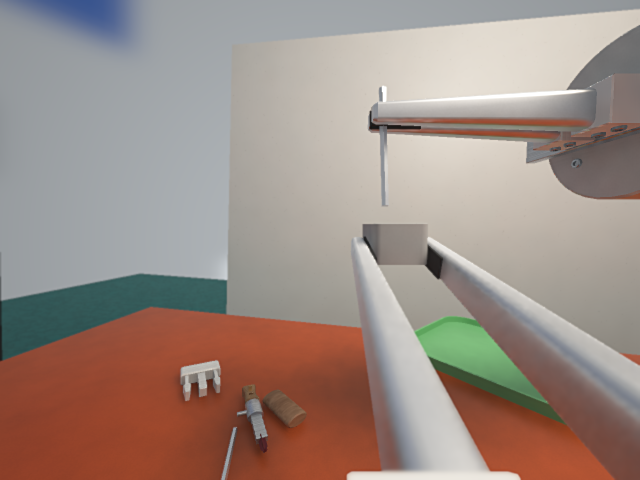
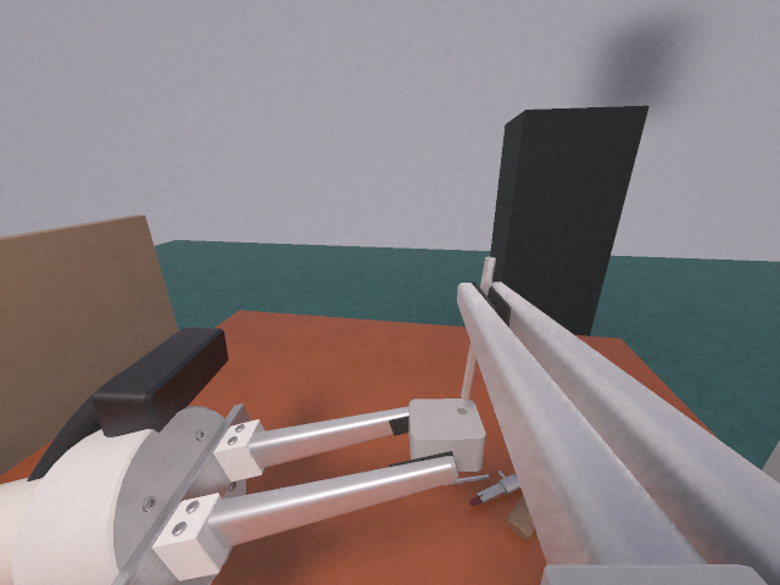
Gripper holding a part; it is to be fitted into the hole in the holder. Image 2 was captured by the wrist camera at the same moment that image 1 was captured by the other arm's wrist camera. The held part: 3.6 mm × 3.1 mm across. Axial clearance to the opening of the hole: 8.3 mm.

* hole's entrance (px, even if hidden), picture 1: (379, 224)
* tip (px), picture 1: (385, 206)
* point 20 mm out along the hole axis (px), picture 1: (379, 180)
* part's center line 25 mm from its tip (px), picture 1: (383, 153)
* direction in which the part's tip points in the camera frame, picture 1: [0.02, 1.00, -0.04]
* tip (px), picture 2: (465, 397)
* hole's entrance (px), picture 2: (462, 410)
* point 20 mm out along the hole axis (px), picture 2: (465, 368)
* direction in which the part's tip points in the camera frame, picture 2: [-0.08, 0.94, 0.32]
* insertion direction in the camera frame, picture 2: [0.02, 0.94, 0.34]
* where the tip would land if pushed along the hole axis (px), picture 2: (464, 414)
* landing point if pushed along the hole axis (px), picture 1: (384, 224)
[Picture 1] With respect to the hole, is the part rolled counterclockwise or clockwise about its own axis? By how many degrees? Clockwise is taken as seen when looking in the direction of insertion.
Unclear from this view: probably between 27° clockwise and 4° counterclockwise. A closer look or another angle would help.
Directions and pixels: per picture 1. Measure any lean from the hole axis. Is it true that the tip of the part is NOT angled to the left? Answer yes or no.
yes
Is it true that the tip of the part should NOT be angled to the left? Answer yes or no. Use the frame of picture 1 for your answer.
no
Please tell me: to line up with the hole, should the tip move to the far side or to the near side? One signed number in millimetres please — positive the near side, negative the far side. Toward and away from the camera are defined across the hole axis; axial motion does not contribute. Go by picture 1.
+0.7
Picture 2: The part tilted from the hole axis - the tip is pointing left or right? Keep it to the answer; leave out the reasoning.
left
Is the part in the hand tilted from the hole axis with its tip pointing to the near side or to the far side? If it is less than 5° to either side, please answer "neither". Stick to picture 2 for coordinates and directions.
neither
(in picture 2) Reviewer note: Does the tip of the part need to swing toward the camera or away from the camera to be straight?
The tip needs to swing 2° away from the camera.
